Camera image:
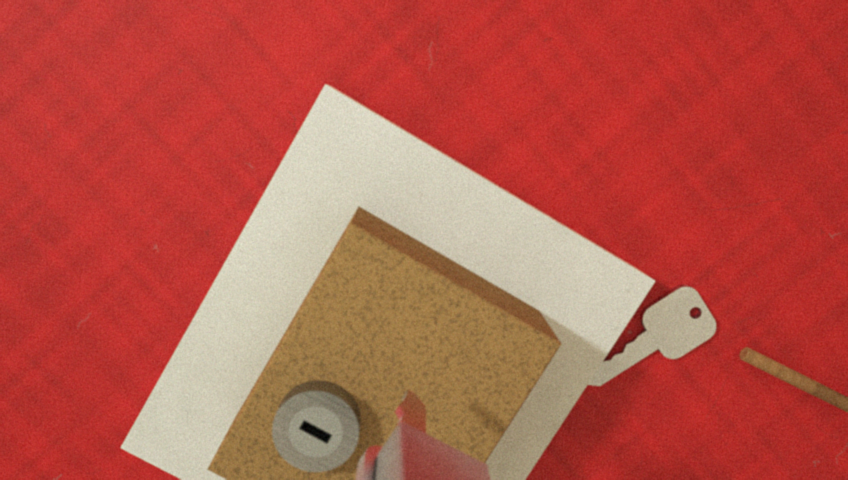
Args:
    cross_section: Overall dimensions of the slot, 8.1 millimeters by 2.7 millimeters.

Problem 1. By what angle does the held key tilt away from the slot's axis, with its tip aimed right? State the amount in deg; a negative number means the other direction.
+0.2
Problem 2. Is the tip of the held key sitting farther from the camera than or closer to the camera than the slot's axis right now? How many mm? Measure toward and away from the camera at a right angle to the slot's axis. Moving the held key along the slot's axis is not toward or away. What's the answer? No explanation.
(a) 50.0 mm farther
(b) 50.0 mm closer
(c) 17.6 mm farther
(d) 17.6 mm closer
d
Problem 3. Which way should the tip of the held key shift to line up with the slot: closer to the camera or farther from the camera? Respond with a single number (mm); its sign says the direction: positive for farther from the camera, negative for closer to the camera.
+17.6
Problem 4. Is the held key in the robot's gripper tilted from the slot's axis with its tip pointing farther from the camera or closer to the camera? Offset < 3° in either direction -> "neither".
Closer
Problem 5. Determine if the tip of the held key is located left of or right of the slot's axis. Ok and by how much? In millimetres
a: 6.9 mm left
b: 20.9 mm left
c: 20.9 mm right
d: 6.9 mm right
c
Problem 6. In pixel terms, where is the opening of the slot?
[315, 431]
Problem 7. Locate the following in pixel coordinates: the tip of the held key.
[409, 394]
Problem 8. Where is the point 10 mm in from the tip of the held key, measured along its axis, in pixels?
[408, 420]
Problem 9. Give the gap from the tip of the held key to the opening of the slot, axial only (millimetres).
12.3 mm
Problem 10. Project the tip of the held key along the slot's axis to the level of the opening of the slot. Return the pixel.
[409, 374]
